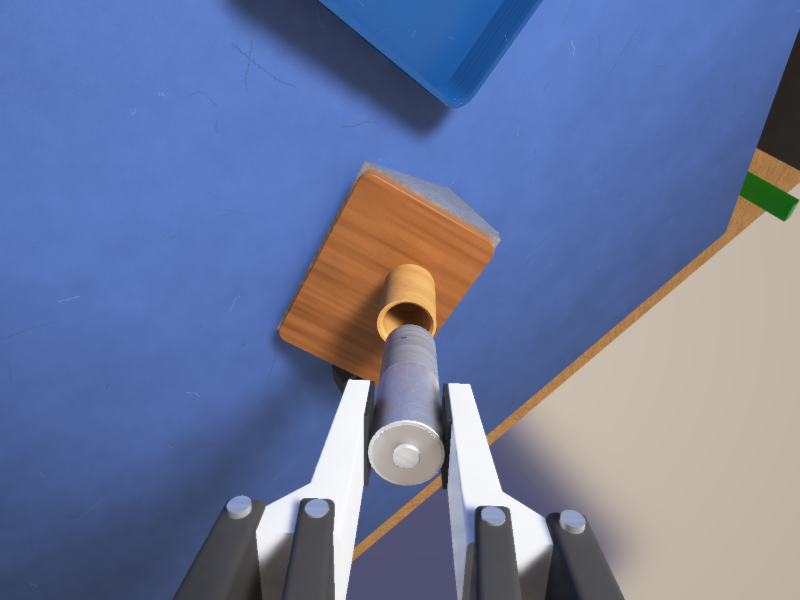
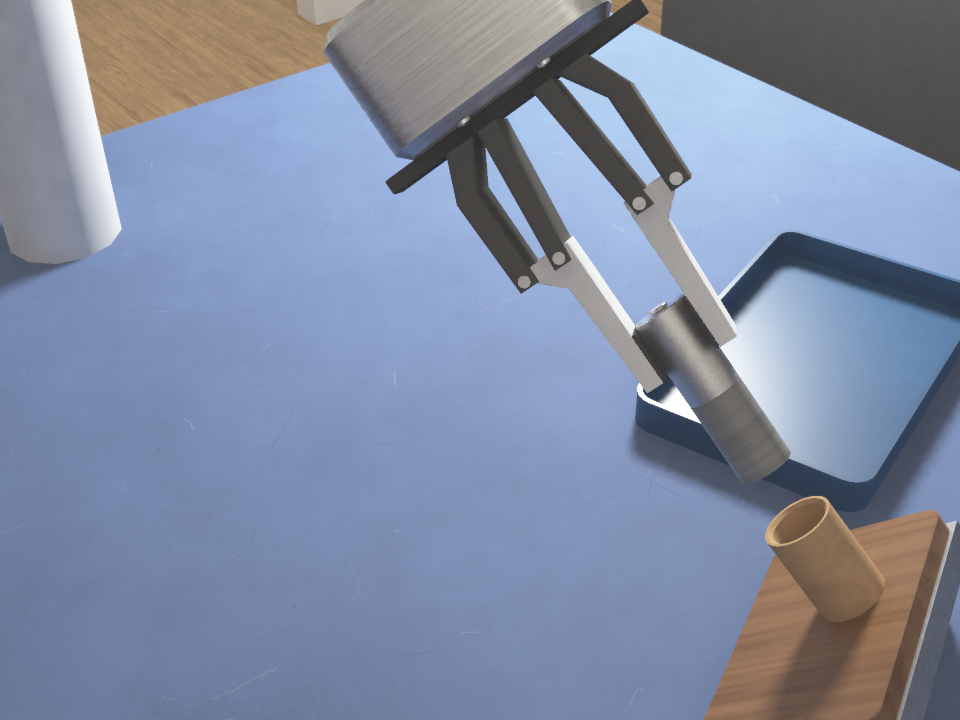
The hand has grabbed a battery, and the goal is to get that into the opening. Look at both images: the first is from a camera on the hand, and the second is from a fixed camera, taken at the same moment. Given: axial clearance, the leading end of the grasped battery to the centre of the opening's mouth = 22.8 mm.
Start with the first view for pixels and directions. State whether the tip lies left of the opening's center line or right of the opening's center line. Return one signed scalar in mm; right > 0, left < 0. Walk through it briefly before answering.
Tip at [409, 347], opening at [406, 325]
Gap along the axis ≈ 22.8 mm
Pushed straight in, it lands at [411, 319]
Its miss has a component of 4.5 px right
Scale that way ≈ 2.21 px/mm
Offset = 4.5 / 2.21 = 2.0 mm
=> 2.0
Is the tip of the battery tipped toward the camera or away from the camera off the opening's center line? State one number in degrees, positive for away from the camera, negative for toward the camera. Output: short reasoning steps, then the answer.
If it were straight, the battery would be seen about 34° from end-on
It's seen about 24° from end-on
Its back end leans 34 - 24 = 10° toward the camera, so its tip points away from the camera
=> 10
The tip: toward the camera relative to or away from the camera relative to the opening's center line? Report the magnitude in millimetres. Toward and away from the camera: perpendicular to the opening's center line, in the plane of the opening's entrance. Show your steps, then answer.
The first view: tip at [409, 347], opening at [406, 325]
The second view: tip at [766, 467], opening at [796, 520]
Let g be the gap along the axis, d the offset away from the first view's camera, and s the offset to the right in the first view
s ≈ 2.0 mm
In the first view it looks 9.1 mm out along the axis: 0.52 g + 0.85 d - 0.01 s = 9.1
In the second view it looks 21.5 mm out along the axis: 0.89 g - 0.45 d - 0.08 s = 21.5
Solving: g = 22.7 mm, d = -3.2 mm
=> toward, 3.2 mm
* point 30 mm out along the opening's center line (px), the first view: [403, 364]
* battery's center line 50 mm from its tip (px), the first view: [407, 414]
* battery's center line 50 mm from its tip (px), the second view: [689, 355]
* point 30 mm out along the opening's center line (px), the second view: [751, 459]
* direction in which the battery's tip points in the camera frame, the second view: [0.57, 0.82, 0.07]
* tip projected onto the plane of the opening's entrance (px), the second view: [800, 513]
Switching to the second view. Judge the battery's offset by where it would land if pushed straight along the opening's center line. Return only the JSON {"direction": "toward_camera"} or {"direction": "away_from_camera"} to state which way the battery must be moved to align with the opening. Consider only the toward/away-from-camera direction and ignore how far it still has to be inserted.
{"direction": "toward_camera"}
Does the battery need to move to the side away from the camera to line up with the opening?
No
